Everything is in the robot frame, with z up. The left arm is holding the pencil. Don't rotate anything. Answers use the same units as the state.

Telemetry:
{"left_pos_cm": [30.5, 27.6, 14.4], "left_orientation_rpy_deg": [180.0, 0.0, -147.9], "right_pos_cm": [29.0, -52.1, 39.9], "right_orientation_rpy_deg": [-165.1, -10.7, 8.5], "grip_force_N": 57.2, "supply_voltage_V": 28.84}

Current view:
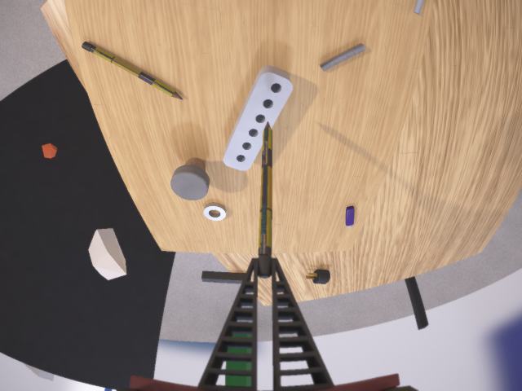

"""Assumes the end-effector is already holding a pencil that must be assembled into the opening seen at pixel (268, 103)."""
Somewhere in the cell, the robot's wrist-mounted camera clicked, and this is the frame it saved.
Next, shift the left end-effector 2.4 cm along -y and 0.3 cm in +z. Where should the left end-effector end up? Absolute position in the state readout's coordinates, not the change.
[30.5, 25.2, 14.7]

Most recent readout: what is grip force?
57.2 N
